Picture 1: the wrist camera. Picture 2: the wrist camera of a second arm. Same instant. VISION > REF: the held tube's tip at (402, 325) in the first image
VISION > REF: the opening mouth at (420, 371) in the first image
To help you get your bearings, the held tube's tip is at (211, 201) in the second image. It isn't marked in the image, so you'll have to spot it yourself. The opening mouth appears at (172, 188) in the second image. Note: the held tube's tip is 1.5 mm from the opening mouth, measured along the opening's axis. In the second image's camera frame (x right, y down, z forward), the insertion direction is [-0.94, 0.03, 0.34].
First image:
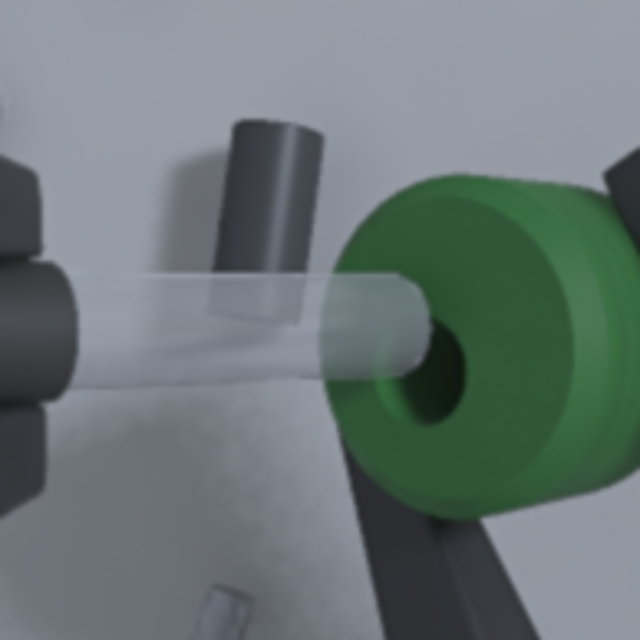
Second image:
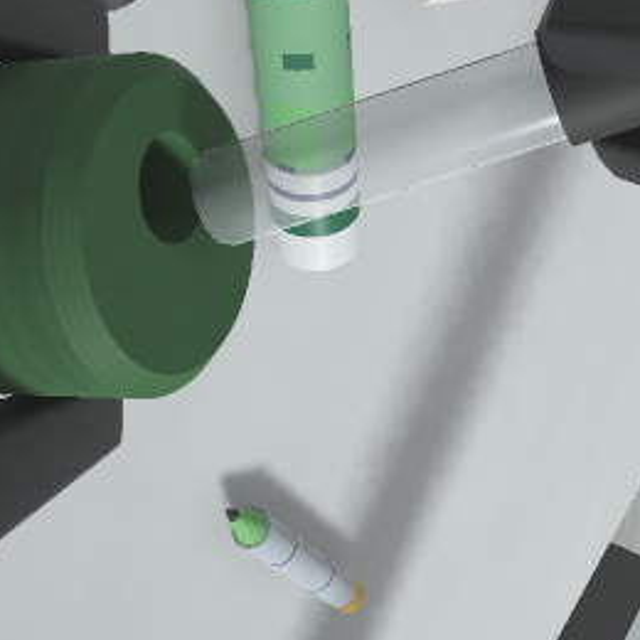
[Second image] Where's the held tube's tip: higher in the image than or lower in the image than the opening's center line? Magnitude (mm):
lower, 1.4 mm
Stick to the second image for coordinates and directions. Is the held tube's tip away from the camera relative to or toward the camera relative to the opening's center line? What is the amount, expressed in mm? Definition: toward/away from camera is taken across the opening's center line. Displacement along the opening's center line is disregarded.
away, 4.3 mm
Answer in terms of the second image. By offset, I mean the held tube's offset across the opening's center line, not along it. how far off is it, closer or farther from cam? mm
farther, 4.3 mm
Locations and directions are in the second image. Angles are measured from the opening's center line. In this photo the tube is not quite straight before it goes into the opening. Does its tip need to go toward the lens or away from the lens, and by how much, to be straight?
Away from the lens, 10°
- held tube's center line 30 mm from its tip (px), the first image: (110, 330)
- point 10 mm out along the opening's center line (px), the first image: (357, 376)
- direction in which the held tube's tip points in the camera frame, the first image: [0.74, 0.00, 0.67]
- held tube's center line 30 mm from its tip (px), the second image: (499, 106)
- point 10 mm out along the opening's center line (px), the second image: (265, 184)
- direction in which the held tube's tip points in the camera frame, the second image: [-0.94, 0.30, 0.16]
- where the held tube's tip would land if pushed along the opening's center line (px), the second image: (198, 201)
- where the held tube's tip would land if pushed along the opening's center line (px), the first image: (411, 325)
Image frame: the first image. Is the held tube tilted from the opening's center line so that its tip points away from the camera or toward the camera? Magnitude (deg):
toward, 18°
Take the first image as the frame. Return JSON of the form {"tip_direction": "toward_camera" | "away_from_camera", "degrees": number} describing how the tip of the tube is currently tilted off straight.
{"tip_direction": "toward_camera", "degrees": 18}
